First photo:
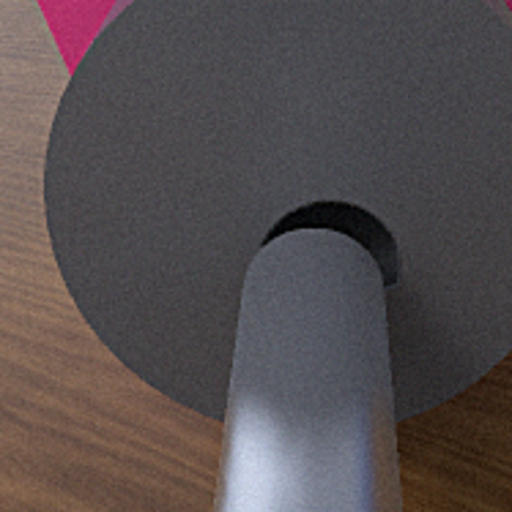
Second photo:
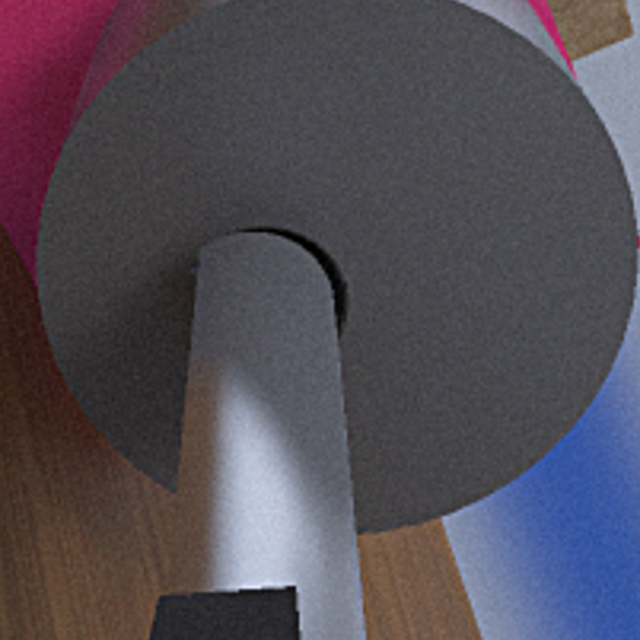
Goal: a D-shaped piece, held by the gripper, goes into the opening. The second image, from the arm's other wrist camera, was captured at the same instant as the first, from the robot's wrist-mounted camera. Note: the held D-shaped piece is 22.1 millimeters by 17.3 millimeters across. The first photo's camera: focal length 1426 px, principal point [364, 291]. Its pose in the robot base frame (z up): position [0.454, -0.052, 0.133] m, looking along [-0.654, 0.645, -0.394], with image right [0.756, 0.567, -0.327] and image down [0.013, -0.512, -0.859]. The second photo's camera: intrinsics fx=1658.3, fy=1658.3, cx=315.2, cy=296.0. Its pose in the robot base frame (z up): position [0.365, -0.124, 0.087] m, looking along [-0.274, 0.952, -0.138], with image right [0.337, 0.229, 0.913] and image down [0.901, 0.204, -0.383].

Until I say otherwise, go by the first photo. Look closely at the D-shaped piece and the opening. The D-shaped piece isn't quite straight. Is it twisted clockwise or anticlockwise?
clockwise
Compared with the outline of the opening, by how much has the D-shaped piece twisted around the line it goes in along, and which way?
Clockwise, 21°.
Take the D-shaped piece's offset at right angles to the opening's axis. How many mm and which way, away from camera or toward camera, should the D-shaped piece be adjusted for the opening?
1 mm toward the camera.
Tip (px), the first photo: [313, 293]
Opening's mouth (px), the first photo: [330, 268]
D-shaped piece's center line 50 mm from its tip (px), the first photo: [309, 457]
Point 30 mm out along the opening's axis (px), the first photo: [331, 351]
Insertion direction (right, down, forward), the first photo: [-0.03, -0.41, 0.91]
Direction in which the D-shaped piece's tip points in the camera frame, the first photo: [-0.02, -0.41, 0.91]
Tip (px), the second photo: [252, 307]
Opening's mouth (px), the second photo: [264, 304]
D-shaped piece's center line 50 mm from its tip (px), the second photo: [249, 495]
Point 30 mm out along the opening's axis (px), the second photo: [265, 404]
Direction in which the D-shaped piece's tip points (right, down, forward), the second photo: [-0.03, -0.40, 0.92]
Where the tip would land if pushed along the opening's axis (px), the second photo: [252, 288]
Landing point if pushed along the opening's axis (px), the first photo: [313, 276]
